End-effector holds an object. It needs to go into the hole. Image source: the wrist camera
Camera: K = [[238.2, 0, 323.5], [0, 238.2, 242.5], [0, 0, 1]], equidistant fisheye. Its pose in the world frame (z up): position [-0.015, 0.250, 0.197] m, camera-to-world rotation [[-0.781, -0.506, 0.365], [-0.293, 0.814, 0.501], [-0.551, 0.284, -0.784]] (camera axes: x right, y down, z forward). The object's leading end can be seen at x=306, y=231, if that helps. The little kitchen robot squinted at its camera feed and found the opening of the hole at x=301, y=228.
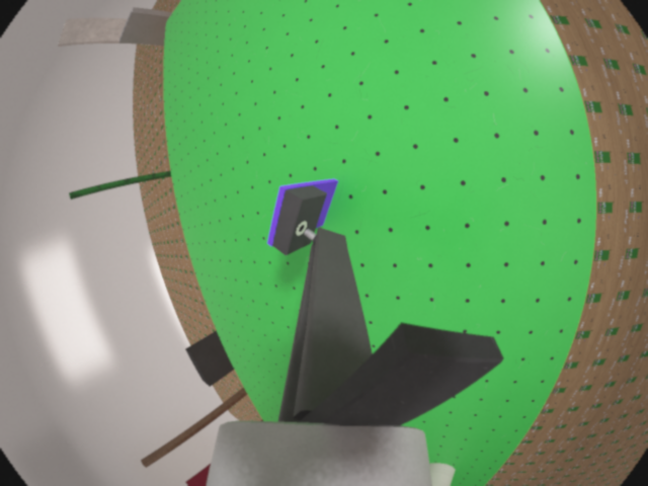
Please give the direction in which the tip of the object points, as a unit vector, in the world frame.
[0.99, 0.05, -0.13]
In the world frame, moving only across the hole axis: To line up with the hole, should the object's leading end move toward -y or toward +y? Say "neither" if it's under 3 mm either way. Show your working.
Move toward the bottom of the picture ≈ -0.2 mm, along [0.00, 0.84, 0.54]
Move further from the camera ≈ 0.1 mm, along [0.00, 0.54, -0.84]
y: -0.2 × 0.84 + 0.1 × 0.54 = -0.1 mm
Final answer: neither
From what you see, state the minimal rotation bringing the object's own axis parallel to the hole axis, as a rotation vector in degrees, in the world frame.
[0, -8, -3]
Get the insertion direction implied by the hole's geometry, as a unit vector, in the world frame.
[1.00, 0.00, 0.00]
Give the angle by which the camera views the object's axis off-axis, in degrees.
56
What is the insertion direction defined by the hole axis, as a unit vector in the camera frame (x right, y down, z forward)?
[-0.78, -0.51, 0.37]
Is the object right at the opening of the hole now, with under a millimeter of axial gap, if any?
No
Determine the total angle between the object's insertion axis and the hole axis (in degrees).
8
